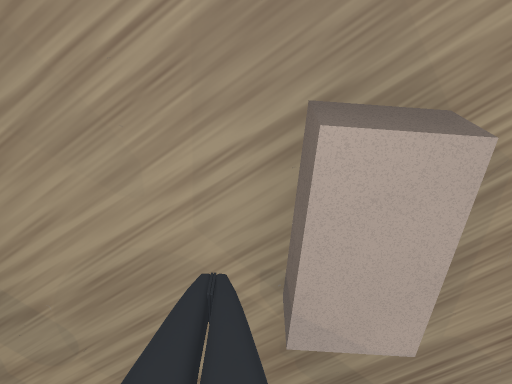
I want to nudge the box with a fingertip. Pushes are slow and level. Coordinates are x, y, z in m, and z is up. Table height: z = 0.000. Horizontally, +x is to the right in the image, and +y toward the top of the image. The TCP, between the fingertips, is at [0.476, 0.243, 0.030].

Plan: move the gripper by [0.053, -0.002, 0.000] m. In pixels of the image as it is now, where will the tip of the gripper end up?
[328, 292]

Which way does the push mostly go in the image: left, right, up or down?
right

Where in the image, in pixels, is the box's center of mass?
[364, 235]

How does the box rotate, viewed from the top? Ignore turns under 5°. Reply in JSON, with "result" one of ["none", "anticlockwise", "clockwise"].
{"result": "anticlockwise"}
